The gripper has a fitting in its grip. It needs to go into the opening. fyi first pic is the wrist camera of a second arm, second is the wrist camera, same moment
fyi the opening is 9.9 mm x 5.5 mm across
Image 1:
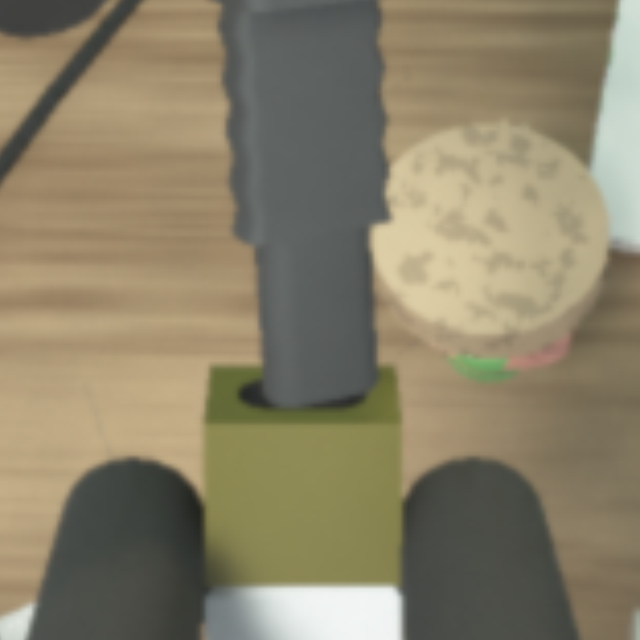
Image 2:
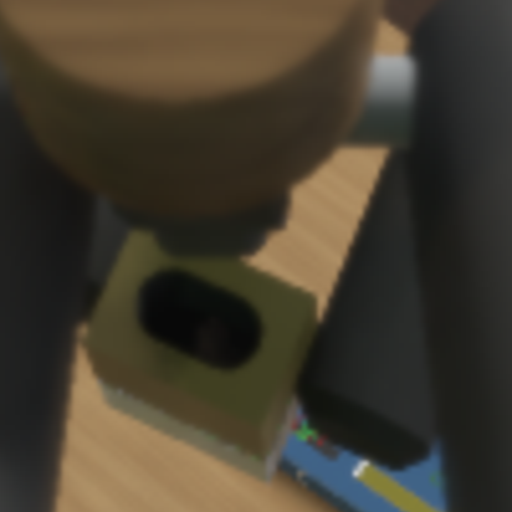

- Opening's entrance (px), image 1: (302, 393)
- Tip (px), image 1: (321, 390)
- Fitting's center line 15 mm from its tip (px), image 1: (310, 191)
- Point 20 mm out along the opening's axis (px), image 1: (302, 142)
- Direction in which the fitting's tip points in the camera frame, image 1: [0.06, 0.98, 0.18]
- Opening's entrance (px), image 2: (198, 318)
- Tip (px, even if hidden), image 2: (210, 229)
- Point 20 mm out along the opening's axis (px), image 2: (183, 247)
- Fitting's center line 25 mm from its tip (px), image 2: (202, 158)
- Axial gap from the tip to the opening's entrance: 3 mm
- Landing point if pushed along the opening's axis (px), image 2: (212, 240)
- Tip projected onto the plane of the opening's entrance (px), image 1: (321, 426)
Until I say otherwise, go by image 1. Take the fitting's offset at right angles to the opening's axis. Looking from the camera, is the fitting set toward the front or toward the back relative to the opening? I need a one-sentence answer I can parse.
It is set toward the front.
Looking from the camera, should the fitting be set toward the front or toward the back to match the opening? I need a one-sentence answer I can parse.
It should be set toward the back.
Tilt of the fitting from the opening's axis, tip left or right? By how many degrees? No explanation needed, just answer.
3° right
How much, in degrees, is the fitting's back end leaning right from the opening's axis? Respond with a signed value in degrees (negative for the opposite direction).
-3
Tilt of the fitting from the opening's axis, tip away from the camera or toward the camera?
Toward
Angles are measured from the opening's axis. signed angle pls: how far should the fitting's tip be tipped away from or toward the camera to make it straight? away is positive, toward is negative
+4°
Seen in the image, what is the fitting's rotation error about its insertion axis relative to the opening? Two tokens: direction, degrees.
anticlockwise 23
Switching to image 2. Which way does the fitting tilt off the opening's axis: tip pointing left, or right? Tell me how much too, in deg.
1° left
